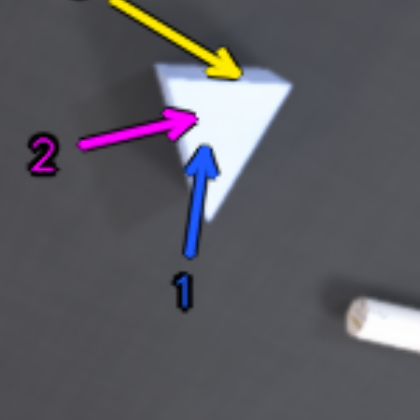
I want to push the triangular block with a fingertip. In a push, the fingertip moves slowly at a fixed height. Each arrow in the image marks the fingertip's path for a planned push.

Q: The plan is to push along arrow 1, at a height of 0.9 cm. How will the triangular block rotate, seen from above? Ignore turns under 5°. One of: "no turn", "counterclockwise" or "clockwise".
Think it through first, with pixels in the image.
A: The push goes from [189, 253] to [204, 150].
In the image, it goes mostly up.
The center of mass is at [213, 121]. Projected to the push's height, it's at [209, 117].
The push's line passes through the center of mass.
Pushing up, through the center of mass, slides it with almost no turn.
Answer: no turn
